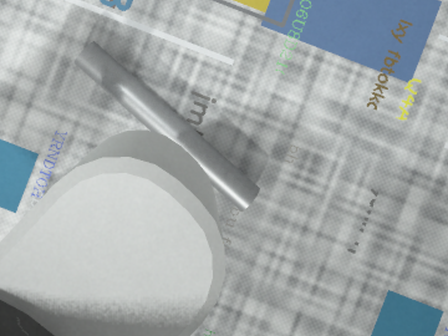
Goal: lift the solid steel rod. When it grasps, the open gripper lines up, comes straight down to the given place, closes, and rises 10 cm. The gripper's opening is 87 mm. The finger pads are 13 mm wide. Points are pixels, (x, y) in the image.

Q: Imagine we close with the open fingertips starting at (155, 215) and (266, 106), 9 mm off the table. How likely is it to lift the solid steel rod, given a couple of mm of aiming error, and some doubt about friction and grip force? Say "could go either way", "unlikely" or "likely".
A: could go either way
